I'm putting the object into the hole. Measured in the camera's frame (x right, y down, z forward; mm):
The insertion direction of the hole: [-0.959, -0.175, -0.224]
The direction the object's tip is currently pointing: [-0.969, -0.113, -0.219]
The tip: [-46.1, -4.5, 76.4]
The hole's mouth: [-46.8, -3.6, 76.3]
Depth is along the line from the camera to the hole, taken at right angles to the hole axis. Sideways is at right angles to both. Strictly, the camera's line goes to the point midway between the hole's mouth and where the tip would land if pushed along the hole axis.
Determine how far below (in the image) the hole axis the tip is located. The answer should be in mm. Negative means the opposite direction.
-1.0

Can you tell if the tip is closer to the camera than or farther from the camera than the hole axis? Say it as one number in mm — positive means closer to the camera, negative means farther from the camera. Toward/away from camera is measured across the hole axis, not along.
0.0

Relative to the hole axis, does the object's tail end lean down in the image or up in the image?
Up

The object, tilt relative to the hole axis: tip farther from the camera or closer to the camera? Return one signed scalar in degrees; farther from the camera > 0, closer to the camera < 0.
0
